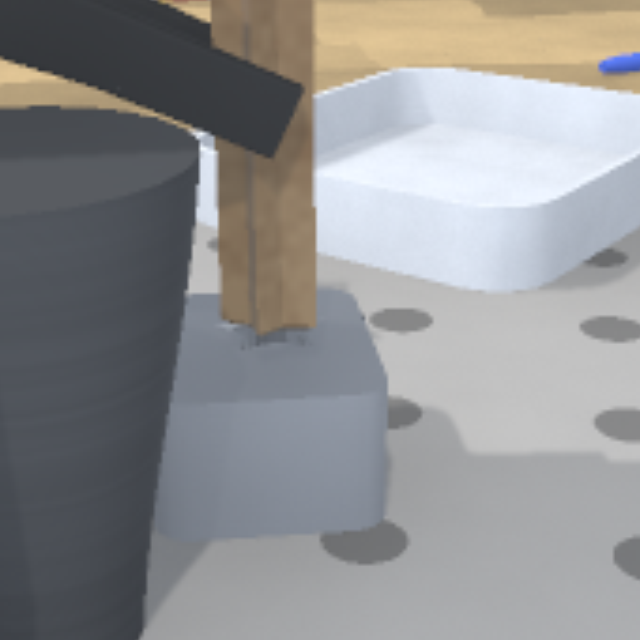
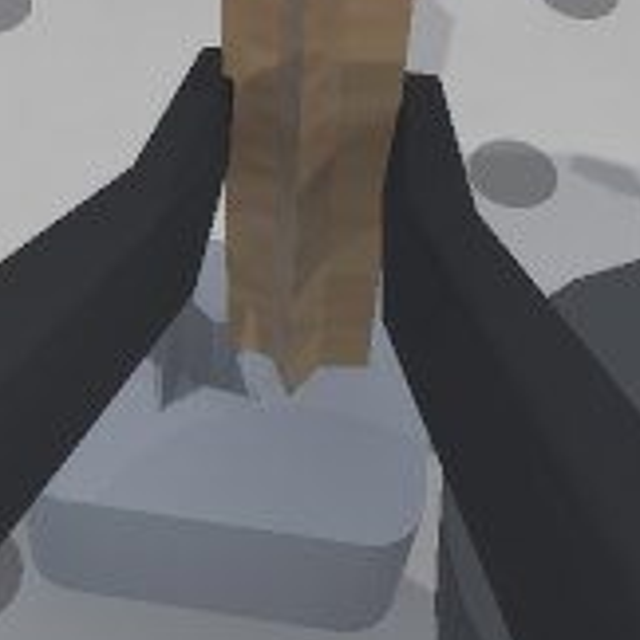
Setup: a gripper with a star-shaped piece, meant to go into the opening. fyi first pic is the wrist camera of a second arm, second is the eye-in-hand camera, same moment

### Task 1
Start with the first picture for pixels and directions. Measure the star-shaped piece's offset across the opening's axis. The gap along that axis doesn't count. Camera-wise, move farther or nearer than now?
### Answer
Farther

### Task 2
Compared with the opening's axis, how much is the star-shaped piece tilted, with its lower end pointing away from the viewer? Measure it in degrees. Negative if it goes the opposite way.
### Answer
-3

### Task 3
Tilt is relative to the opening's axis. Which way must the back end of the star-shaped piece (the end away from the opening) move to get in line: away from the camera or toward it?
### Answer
Toward it

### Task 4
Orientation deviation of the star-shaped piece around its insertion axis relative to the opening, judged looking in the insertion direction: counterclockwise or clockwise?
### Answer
counterclockwise

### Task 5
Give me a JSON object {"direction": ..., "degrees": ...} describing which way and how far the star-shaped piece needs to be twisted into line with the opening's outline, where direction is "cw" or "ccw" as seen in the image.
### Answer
{"direction": "cw", "degrees": 14}

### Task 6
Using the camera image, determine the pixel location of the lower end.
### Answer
[272, 322]

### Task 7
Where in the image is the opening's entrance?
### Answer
[273, 328]

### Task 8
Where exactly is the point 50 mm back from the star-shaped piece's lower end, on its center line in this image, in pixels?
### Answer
[266, 25]

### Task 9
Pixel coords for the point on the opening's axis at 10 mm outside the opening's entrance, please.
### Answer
[272, 276]

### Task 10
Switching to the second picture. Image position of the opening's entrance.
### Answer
[196, 346]

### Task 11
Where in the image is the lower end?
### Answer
[301, 339]

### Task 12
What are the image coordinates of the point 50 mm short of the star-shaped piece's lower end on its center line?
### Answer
[317, 36]

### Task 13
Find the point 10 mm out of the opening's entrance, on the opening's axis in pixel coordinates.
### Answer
[199, 300]

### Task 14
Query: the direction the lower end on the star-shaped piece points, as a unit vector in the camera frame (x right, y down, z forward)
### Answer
[0.02, 0.64, 0.76]

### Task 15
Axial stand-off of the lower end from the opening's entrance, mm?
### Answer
6.5 mm

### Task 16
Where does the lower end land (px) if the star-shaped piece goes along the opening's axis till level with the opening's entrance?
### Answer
[296, 368]

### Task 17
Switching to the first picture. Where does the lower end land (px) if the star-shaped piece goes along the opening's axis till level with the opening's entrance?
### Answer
[273, 357]

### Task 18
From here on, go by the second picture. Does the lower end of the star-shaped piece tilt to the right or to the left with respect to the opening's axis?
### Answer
Right

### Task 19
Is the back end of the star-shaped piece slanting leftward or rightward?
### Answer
It slants leftward.
